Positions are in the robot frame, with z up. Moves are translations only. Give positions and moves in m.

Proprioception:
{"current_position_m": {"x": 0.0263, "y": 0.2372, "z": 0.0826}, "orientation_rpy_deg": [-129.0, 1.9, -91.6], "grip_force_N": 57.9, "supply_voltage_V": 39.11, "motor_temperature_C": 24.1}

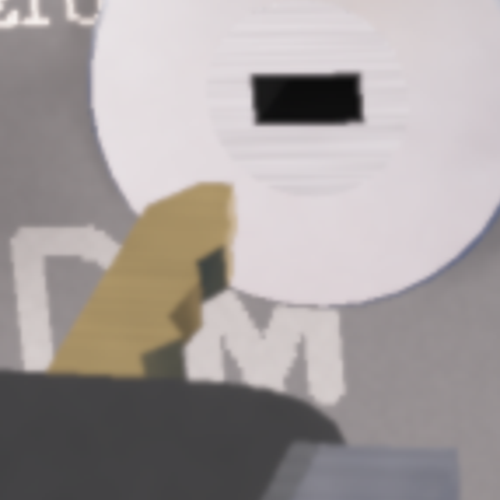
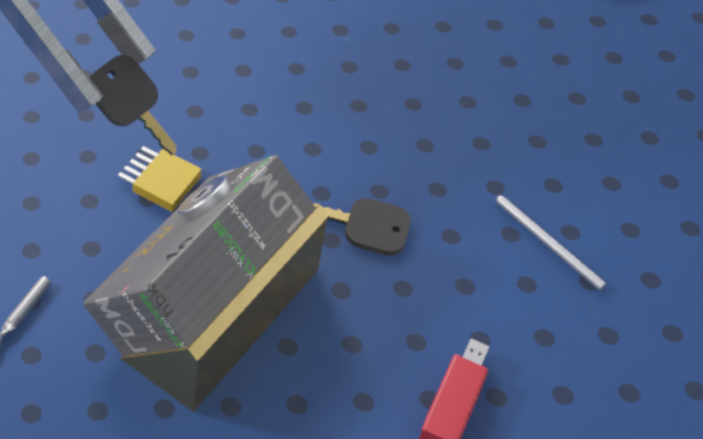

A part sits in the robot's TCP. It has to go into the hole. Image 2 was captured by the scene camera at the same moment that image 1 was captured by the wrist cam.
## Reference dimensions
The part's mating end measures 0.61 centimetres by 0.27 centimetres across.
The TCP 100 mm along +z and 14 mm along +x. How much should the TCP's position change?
{"x": 0.0140, "y": 0.0000, "z": 0.1000}
